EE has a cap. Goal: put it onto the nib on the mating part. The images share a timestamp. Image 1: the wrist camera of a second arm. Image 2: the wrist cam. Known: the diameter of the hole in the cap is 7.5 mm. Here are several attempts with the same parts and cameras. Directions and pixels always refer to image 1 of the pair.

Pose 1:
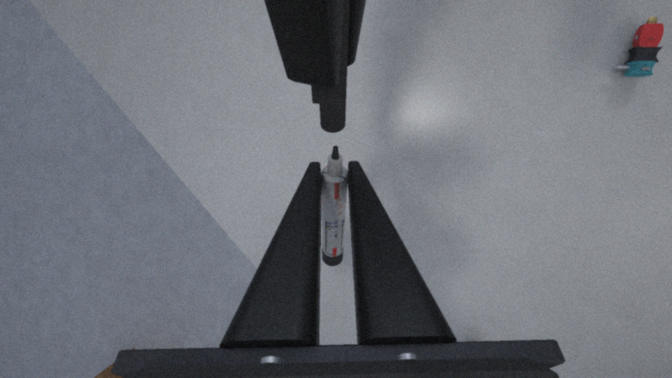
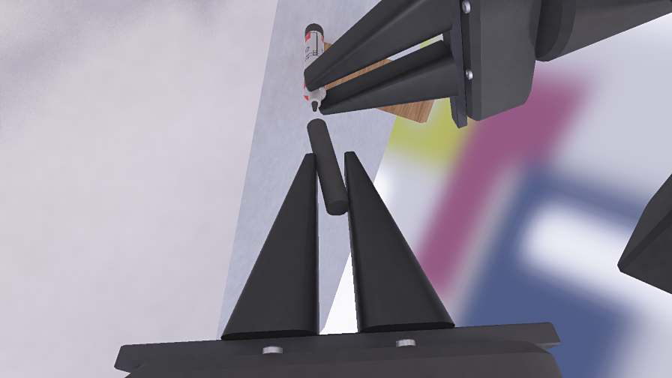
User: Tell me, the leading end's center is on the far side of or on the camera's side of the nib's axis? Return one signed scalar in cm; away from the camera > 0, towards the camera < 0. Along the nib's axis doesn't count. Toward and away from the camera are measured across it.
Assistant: 0.0
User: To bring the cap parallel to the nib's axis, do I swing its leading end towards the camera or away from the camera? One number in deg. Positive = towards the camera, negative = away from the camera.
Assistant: +9.5
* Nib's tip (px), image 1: (335, 147)

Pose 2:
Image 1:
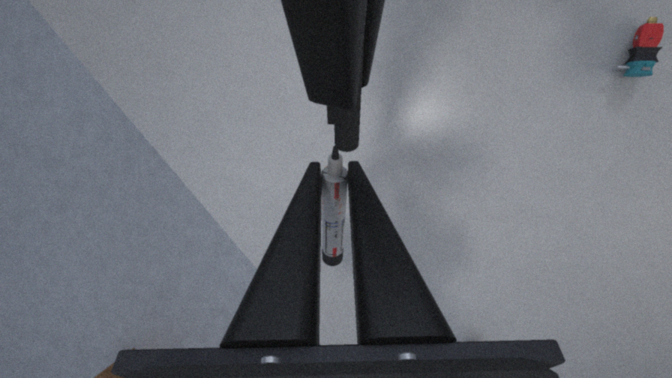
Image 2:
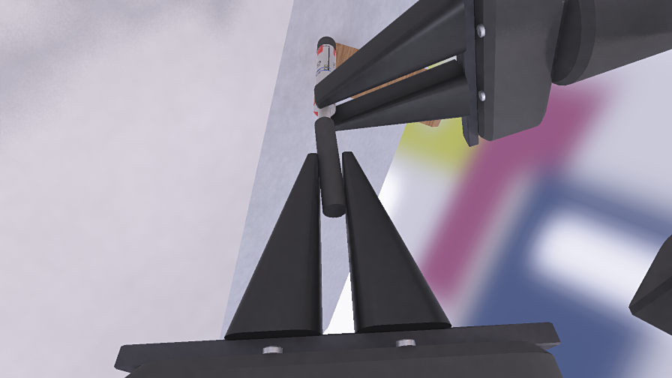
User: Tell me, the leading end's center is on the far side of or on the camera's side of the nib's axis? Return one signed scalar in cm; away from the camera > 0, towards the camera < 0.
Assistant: -0.2
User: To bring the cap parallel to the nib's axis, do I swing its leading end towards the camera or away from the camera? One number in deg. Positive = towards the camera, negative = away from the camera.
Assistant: +5.6
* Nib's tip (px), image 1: (335, 147)

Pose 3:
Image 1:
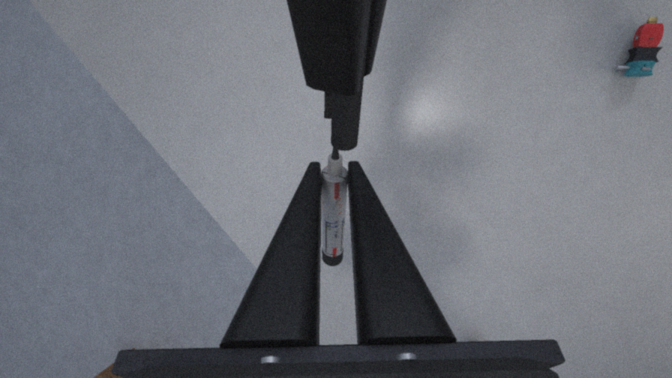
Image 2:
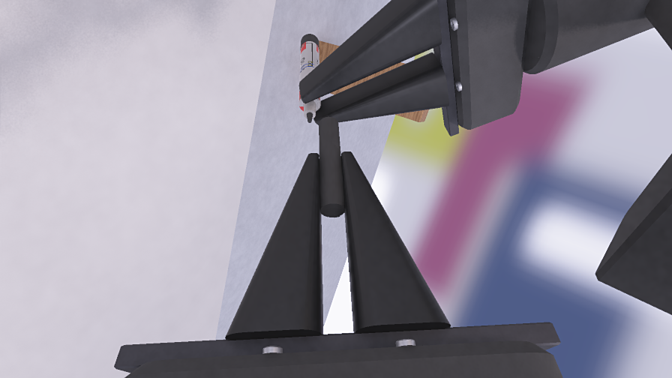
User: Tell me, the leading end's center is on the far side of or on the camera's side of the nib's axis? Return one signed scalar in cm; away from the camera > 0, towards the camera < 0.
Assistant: -1.1
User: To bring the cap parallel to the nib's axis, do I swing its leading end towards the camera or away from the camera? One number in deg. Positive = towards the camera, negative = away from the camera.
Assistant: -0.1
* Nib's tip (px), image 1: (335, 147)

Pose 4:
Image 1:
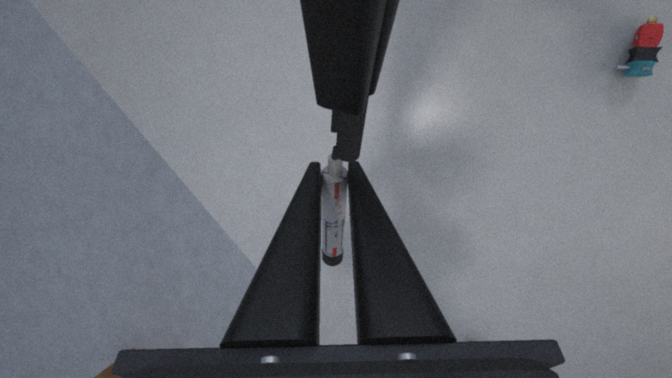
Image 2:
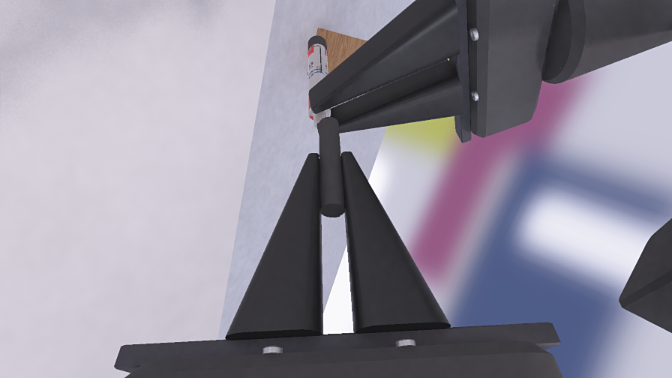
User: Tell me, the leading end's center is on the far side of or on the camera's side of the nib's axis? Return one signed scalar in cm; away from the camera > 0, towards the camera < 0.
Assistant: -0.6
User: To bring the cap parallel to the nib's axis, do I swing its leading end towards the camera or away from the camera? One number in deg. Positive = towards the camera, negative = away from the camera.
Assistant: +0.3
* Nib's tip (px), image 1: (335, 147)

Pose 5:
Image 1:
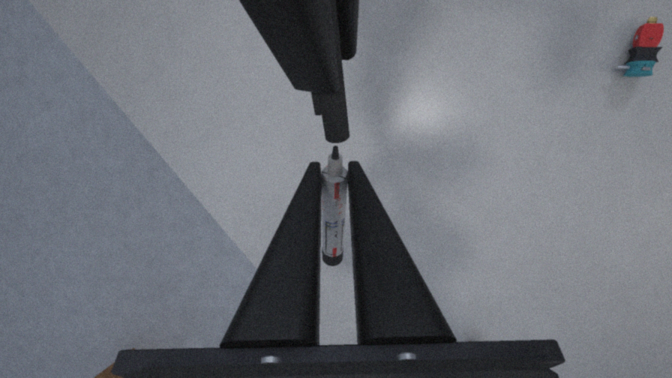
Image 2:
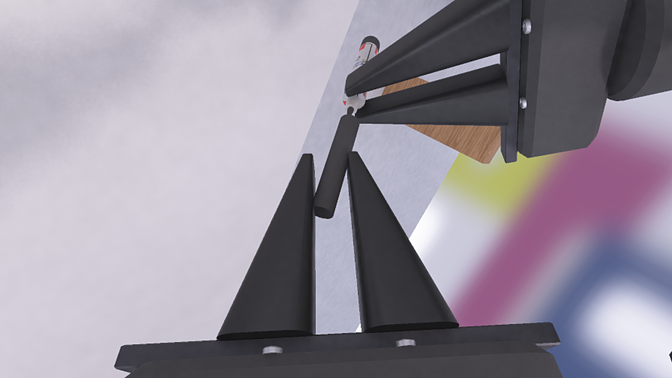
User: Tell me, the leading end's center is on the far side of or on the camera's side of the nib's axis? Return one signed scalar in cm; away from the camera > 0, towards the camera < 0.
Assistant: -0.2
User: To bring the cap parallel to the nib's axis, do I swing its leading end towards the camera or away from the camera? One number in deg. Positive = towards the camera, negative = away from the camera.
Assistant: -5.6
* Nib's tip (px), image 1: (335, 147)
